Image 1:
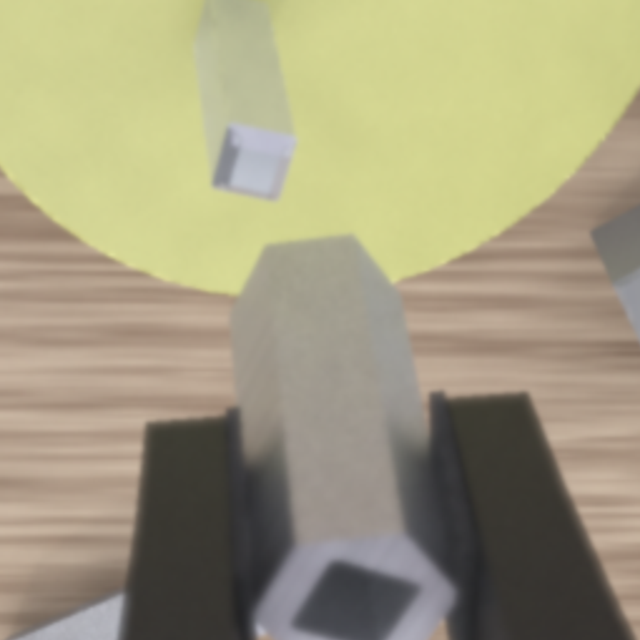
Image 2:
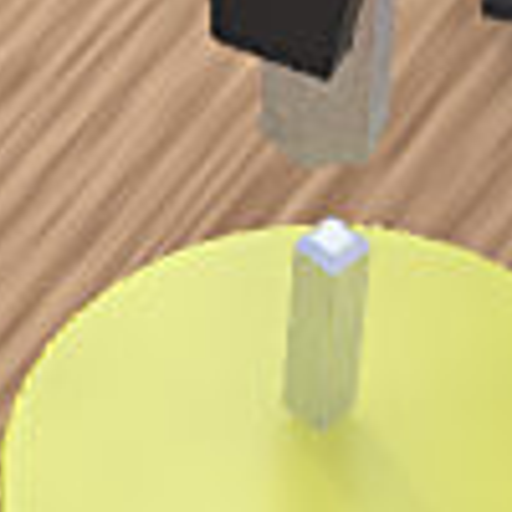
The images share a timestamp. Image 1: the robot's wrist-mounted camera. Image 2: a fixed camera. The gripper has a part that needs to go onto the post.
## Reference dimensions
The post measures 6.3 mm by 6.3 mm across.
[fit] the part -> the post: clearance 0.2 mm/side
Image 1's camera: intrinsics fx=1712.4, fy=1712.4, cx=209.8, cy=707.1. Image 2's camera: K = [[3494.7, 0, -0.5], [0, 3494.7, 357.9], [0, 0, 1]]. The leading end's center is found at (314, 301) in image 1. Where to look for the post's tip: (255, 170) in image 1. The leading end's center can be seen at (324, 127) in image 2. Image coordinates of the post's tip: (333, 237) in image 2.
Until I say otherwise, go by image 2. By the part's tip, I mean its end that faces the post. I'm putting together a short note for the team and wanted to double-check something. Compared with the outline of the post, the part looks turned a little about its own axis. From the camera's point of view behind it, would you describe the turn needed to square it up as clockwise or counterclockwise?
Counterclockwise
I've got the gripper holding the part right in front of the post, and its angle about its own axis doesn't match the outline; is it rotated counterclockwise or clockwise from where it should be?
It's rotated 9° clockwise from where it should be.
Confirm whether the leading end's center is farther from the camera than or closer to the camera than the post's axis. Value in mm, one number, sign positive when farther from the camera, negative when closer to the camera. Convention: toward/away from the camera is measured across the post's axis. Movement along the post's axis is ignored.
-2.5
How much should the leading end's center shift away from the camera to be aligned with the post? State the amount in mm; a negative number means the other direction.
2.5
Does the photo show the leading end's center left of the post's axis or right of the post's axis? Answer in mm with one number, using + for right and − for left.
-2.0
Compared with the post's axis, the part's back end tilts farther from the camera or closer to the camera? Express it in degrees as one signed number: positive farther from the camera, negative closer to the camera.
2
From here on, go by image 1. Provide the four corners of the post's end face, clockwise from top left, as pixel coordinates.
(234, 137), (291, 149), (275, 202), (219, 191)
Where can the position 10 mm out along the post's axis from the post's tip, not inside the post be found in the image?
(264, 227)
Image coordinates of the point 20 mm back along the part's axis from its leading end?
(335, 460)
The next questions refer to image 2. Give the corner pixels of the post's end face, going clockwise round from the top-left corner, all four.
(300, 237), (331, 211), (367, 236), (335, 262)
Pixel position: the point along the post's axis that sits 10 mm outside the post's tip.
(338, 177)
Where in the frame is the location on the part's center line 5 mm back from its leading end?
(325, 93)
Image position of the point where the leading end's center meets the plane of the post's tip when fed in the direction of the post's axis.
(313, 252)
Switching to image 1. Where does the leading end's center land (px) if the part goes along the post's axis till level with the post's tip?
(289, 178)
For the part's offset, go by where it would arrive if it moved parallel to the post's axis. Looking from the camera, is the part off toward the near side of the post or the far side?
Far side
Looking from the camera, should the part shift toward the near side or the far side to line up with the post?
Near side
